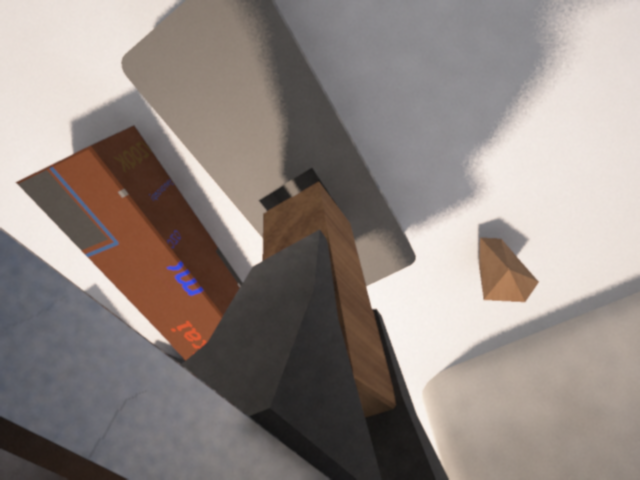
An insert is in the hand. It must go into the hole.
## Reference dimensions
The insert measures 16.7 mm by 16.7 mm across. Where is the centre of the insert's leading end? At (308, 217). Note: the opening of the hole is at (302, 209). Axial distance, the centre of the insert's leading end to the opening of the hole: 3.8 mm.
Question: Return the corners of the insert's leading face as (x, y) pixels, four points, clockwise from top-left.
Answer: (266, 212), (317, 183), (347, 221), (299, 246)

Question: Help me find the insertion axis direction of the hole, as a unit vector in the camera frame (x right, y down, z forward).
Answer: [-0.02, -0.52, 0.85]

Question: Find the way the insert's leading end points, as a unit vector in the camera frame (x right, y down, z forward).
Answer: [-0.11, -0.70, 0.70]

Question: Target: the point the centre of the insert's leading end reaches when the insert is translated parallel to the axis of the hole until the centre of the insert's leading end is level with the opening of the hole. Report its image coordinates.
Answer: (308, 211)

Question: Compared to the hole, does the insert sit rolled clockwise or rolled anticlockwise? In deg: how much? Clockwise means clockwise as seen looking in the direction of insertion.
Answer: 0°

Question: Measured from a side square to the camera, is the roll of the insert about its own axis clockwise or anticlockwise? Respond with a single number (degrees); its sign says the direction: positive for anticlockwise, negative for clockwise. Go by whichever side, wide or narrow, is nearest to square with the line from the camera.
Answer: +27

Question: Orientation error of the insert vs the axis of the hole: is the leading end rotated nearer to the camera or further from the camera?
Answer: nearer

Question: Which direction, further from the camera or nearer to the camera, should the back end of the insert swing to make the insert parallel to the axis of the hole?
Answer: nearer

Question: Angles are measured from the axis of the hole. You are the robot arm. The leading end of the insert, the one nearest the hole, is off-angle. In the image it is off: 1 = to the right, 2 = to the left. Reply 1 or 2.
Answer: 2

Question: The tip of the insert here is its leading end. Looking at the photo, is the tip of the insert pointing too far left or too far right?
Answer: It's pointing too far left.
